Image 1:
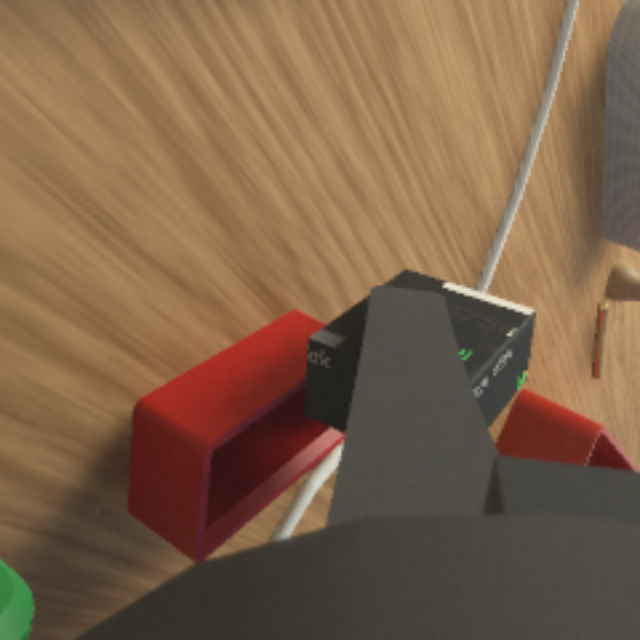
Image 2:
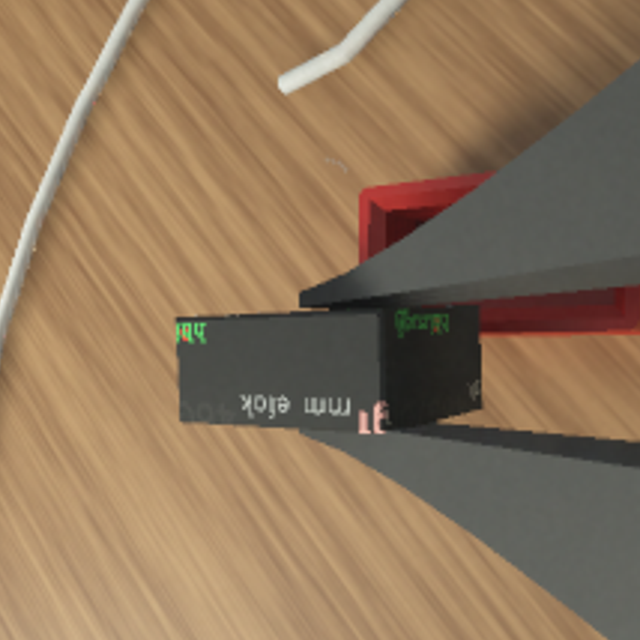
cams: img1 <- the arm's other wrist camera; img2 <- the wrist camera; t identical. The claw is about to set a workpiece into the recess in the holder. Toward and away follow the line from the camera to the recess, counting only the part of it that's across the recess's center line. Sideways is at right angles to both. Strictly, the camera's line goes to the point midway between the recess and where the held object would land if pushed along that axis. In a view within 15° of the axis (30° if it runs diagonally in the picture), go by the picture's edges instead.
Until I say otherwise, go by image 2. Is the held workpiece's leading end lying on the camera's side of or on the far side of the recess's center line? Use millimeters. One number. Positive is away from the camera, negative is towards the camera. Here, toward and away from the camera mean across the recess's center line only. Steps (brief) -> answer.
Image 2: leading end at (380, 356), recess at (486, 252)
Image 1: leading end at (356, 335), recess at (286, 442)
Let g be the gap along the axis, d the offset away from image 2's camera, and s the offset downward in image 2
s ≈ 18.1 mm
In image 2 it looks 10.7 mm out along the axis: 0.37 g + 0.92 d - 0.16 s = 10.7
In image 1 it looks 1.7 mm out along the axis: 0.89 g + 0.36 d - 0.27 s = 1.7
Solving: g = 1.7 mm, d = 14.1 mm
=> 14.1
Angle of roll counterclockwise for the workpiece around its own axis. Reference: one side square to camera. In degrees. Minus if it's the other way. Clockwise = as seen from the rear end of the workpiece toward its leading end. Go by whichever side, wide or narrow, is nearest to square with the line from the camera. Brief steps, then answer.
Across its leading end, its midline runs from (378, 311) to (381, 401)
Square to the camera, that would run from (374, 312) to (386, 401)
So it's rolled about 7° clockwise
=> -7
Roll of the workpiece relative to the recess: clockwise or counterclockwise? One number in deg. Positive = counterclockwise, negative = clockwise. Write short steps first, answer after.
Across its leading end, its midline runs from (378, 311) to (381, 401)
Matched to the recess, that would run from (378, 311) to (381, 401)
So it's rolled about 0°
=> 0
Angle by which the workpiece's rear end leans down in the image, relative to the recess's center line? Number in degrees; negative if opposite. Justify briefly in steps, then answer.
Leading end at (380, 356)
20 mm back along its center line: (309, 366)
If it were straight, that would be at (315, 355)
The difference has a component of 11.6 px down in the image
At about 7.0 px/mm, that's 11.6 / 7.0 = 1.7 mm
Its rear end leans asin(1.7 / 20) = 5° that way, so its leading end points up in the image
=> 5
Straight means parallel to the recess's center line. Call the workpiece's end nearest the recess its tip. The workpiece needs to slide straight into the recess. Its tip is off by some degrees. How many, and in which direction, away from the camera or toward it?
2 degrees, toward the camera.
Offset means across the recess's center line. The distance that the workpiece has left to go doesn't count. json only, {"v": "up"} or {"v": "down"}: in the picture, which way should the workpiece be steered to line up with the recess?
{"v": "up"}
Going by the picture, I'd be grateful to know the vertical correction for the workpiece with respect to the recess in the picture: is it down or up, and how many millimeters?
Up, 18.1 mm
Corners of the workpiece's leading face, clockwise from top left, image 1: (307, 338), (402, 271), (397, 332), (304, 409)
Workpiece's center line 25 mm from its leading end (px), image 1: (474, 378)
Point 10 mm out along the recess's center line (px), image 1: (329, 468)
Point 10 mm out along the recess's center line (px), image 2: (460, 245)
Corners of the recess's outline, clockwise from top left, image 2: (379, 209), (610, 184), (610, 303), (379, 311)
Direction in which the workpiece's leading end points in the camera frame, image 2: [0.62, -0.07, 0.78]
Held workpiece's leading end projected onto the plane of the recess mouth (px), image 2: (384, 356)
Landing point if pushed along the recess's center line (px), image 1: (350, 332)
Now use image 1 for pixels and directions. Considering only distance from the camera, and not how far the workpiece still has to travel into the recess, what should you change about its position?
Move it closer to the camera
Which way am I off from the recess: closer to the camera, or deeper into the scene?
Deeper into the scene.
